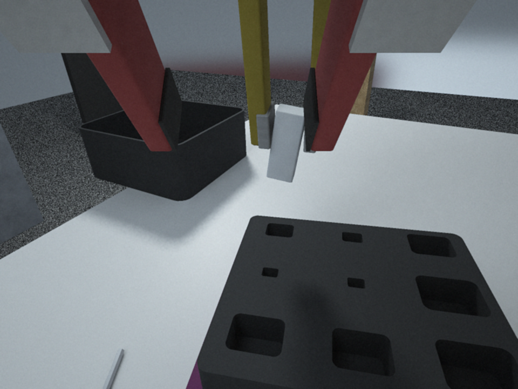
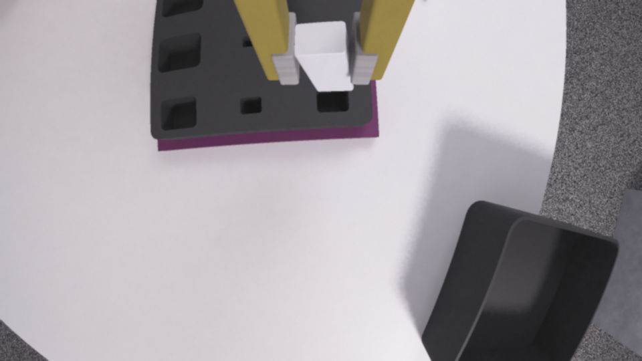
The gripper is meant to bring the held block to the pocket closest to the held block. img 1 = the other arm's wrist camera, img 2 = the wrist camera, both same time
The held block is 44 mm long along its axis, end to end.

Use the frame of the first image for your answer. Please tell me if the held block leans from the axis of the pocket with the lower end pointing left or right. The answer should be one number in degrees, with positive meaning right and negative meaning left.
-8
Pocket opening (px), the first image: x=279, y=230
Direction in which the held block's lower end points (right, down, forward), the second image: [0.16, -0.02, 0.99]
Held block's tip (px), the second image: x=334, y=78
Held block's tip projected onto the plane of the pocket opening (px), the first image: x=279, y=232
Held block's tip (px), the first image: x=280, y=175
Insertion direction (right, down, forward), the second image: [0.00, -0.09, 1.00]
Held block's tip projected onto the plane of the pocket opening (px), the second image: x=331, y=95
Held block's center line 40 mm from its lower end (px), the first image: x=291, y=117
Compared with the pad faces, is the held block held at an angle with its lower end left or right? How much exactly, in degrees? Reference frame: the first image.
Left, 8 degrees
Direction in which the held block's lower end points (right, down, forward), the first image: [-0.11, 0.79, 0.60]
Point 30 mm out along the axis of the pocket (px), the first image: x=280, y=194
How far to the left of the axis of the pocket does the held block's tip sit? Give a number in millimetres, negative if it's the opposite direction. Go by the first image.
-0.1
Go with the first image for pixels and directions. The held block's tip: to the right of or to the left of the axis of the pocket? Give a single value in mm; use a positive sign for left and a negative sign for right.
-0.1
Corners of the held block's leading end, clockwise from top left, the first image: x=270, y=167, x=294, y=173, x=291, y=183, x=265, y=177
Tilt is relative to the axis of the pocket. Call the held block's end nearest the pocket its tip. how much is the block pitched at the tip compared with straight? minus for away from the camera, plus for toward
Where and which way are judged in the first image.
-6°
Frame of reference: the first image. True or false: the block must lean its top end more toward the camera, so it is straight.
False
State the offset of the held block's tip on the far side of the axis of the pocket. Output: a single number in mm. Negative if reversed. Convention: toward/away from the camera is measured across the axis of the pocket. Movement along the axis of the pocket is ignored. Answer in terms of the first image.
-2.6
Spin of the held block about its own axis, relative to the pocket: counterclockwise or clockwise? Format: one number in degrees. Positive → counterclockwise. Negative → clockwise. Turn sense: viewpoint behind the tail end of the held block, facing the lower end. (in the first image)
-3
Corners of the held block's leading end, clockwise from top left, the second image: x=316, y=67, x=352, y=65, x=353, y=90, x=316, y=91
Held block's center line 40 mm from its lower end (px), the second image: x=321, y=43
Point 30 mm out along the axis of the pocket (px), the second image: x=334, y=90
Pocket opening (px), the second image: x=332, y=100
